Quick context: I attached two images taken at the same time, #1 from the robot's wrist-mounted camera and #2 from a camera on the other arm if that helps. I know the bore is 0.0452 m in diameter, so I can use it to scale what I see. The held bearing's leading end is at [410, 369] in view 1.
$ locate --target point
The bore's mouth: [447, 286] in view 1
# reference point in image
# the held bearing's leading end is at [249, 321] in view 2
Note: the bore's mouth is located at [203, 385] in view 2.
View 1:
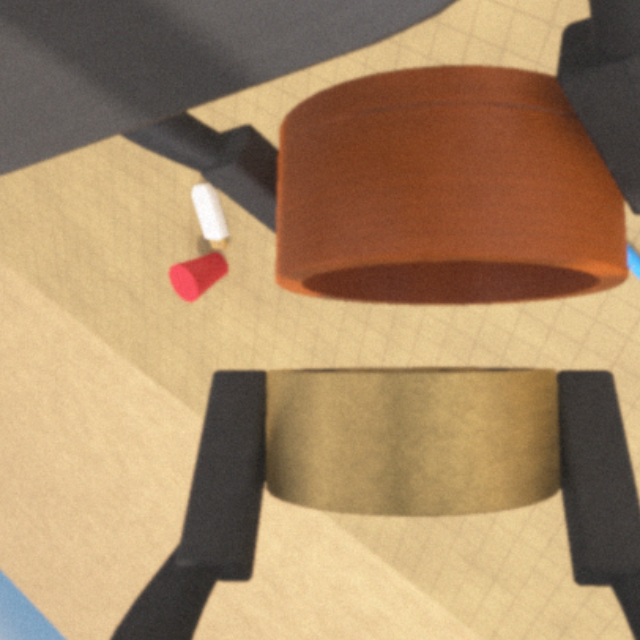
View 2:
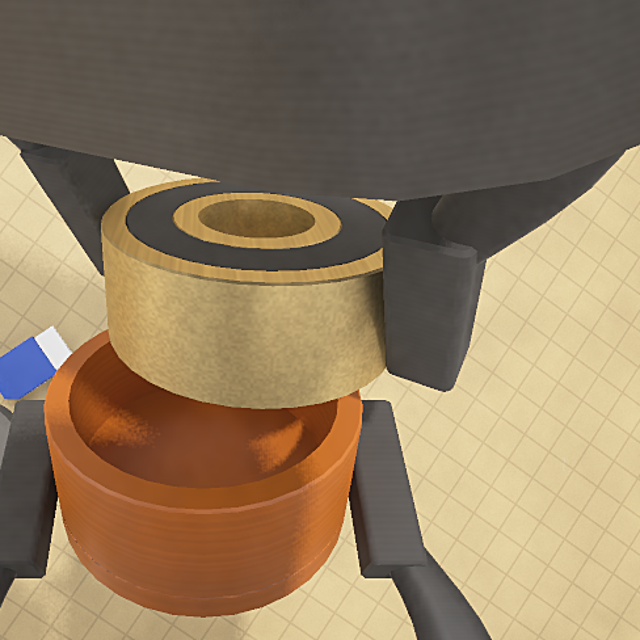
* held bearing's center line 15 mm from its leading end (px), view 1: [411, 466]
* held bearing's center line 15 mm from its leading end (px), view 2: [255, 233]
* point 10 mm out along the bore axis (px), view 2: [203, 336]
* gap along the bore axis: 12.6 mm
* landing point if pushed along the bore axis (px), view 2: [246, 383]
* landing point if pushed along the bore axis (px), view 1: [410, 290]
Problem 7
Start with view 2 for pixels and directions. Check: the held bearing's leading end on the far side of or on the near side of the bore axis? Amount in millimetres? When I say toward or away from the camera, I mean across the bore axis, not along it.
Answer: far side, 1.1 mm
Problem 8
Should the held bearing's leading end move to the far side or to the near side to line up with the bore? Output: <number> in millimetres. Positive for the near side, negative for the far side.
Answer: 1.1
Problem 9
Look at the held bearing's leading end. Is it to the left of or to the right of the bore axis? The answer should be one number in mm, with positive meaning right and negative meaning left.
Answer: 7.4
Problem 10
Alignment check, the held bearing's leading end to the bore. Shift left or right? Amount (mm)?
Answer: left, 7.4 mm
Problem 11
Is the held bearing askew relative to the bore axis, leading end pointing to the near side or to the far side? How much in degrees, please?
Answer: near side, 2°
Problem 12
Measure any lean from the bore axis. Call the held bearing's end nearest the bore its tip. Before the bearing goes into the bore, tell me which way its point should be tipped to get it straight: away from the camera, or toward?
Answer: Away
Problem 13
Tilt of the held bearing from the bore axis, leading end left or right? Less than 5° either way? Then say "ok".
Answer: ok
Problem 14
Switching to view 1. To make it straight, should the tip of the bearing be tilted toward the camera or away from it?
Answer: The tip should be tilted 2° away from the camera.
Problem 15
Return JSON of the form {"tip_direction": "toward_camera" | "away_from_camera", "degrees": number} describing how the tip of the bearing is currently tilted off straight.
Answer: {"tip_direction": "toward_camera", "degrees": 2}
